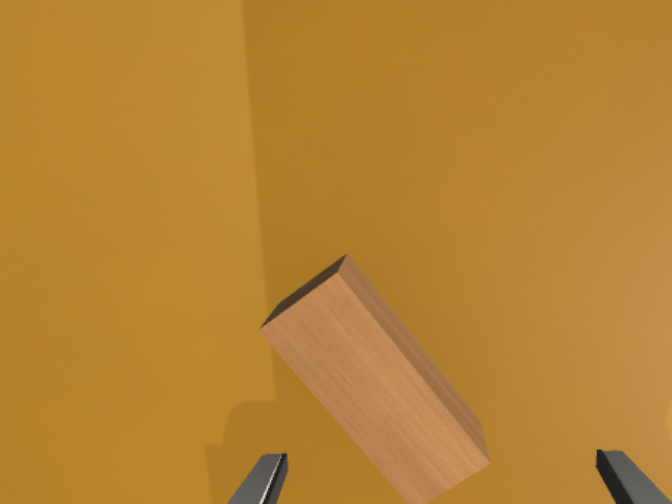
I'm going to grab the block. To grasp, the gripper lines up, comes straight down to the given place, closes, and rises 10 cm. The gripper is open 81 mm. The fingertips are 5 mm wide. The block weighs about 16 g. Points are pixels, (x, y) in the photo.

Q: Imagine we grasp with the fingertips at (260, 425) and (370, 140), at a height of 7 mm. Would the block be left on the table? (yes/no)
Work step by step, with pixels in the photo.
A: Way in: clear.
The fingers overlap it by 11 mm from their tips.
They meet a corner or a slope.
That's too steep for friction to hold.
Answer: yes
